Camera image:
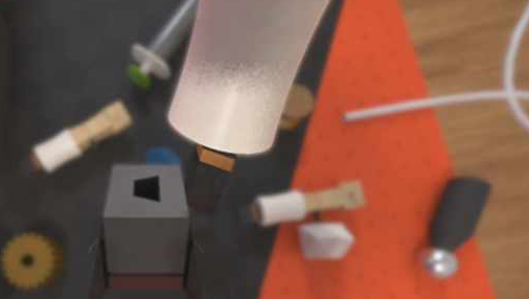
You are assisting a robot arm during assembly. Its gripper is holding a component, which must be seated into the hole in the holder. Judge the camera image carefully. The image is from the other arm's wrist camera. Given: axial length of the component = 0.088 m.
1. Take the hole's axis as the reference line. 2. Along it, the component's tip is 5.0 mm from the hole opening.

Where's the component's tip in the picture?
(197, 197)
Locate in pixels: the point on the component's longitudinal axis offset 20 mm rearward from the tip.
(227, 103)
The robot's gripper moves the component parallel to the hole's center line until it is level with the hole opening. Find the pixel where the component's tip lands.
(194, 216)
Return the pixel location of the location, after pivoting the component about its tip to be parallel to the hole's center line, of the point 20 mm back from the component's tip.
(208, 99)
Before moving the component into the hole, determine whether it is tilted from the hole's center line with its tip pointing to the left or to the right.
Left
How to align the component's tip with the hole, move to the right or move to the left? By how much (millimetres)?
Left, 11.7 mm
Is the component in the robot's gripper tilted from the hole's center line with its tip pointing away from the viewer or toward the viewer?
Away
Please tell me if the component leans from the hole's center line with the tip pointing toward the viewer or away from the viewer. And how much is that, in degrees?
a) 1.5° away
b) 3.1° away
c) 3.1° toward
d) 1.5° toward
b
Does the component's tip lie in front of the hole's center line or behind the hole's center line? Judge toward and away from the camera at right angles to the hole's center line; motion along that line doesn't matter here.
In front
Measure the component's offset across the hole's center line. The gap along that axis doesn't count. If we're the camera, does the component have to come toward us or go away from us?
away from us
